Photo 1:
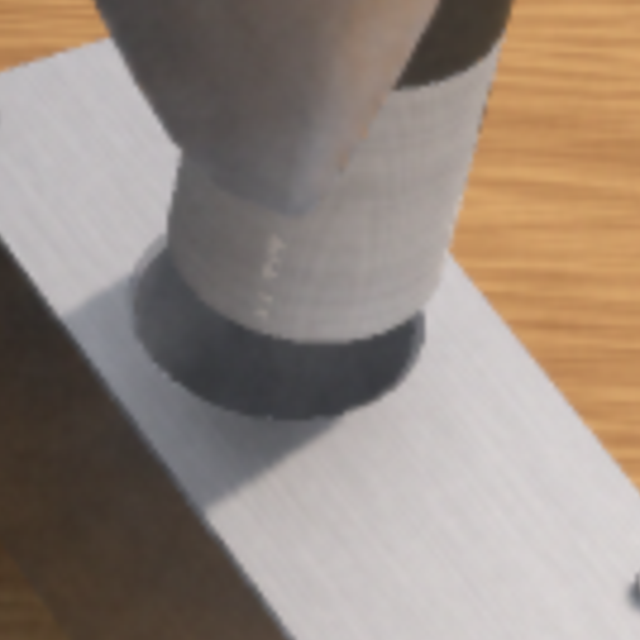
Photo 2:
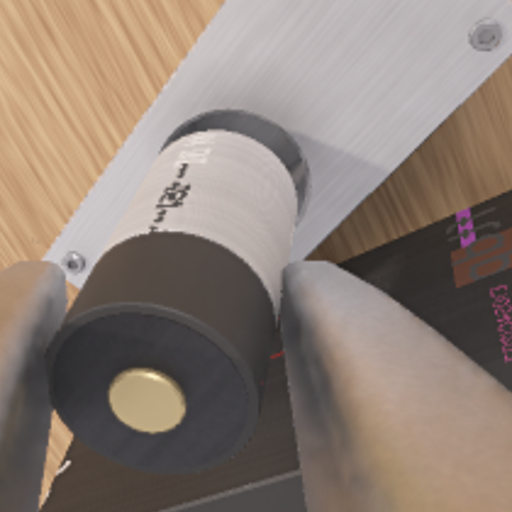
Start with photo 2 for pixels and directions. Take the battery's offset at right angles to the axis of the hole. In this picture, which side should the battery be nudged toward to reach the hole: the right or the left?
It should be nudged toward the right.
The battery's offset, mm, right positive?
-0.9 mm
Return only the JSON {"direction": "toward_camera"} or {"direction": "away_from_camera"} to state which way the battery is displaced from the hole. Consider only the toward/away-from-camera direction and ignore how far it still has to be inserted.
{"direction": "toward_camera"}
